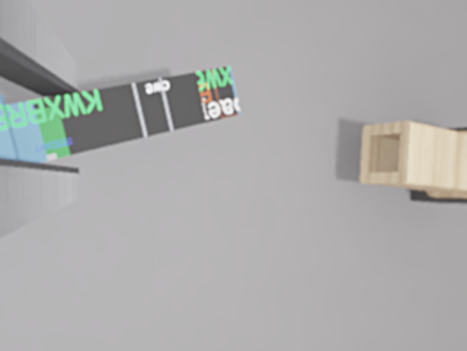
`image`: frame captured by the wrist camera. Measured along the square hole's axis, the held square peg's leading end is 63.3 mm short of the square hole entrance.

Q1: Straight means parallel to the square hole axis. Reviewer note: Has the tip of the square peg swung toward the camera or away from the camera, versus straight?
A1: The tip has swung 5° away from the camera.

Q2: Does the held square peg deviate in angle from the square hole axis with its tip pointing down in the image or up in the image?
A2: Up

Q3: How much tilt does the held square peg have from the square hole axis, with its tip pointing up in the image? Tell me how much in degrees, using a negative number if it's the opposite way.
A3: 18

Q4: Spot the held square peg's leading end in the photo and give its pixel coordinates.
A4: (221, 93)

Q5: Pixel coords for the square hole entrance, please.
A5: (384, 153)

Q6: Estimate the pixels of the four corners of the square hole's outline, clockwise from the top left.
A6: (370, 135), (400, 132), (398, 172), (368, 172)

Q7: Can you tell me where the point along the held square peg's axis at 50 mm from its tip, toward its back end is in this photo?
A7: (25, 134)

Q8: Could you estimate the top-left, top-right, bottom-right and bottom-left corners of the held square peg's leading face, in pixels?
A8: (203, 73), (230, 65), (240, 114), (213, 119)

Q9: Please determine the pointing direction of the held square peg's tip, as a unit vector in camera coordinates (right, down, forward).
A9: [0.77, -0.26, 0.59]

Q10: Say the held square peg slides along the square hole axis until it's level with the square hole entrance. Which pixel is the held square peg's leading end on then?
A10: (389, 126)
